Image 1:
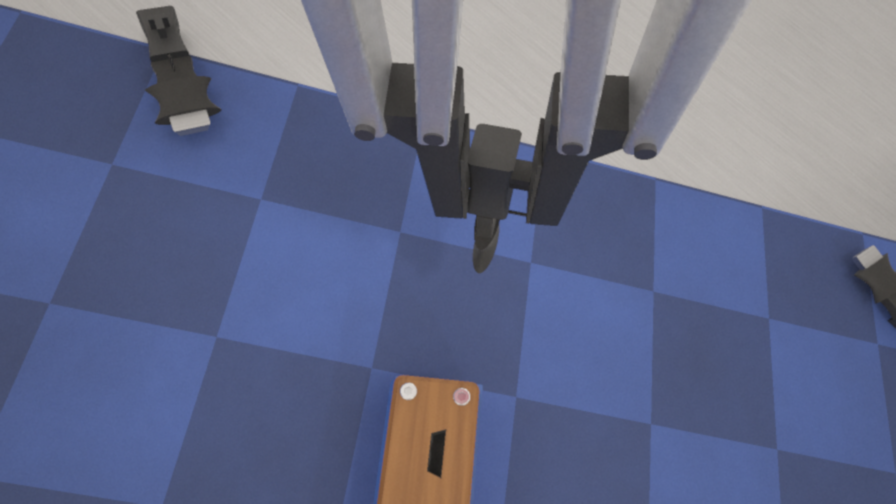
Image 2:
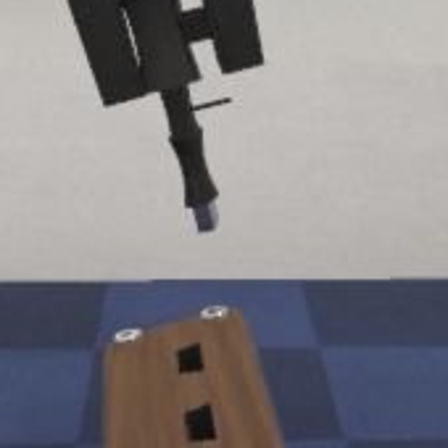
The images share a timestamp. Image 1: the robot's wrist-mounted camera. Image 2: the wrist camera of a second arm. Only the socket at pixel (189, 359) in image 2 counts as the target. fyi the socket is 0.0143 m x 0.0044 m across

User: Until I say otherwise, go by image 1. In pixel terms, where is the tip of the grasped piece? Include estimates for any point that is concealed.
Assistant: (485, 251)

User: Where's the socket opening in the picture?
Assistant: (436, 452)

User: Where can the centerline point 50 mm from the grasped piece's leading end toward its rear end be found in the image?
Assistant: (493, 160)

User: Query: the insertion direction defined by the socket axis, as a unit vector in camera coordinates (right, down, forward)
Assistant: [0.04, 0.39, 0.92]

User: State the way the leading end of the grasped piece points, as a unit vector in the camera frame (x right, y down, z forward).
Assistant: [0.01, 0.50, 0.87]

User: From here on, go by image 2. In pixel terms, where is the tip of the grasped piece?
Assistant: (209, 227)

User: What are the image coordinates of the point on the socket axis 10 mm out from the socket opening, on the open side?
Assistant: (175, 309)

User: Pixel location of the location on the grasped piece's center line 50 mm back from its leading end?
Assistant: (154, 9)

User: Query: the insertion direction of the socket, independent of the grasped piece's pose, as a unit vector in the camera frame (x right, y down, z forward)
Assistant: [0.24, 0.90, 0.37]

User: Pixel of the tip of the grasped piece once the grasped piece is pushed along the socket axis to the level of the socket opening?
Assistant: (213, 244)

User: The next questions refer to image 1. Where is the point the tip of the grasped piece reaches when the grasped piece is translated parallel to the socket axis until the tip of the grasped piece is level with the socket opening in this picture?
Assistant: (485, 255)

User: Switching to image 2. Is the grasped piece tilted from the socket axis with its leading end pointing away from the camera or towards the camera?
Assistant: towards

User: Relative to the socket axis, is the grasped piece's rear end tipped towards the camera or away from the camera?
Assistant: away

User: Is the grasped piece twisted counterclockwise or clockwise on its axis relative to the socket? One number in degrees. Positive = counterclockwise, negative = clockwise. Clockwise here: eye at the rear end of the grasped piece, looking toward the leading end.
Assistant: -7

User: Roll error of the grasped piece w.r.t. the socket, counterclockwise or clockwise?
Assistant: clockwise

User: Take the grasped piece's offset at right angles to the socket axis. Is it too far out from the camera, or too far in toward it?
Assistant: Too far out from the camera, 67.9 mm.
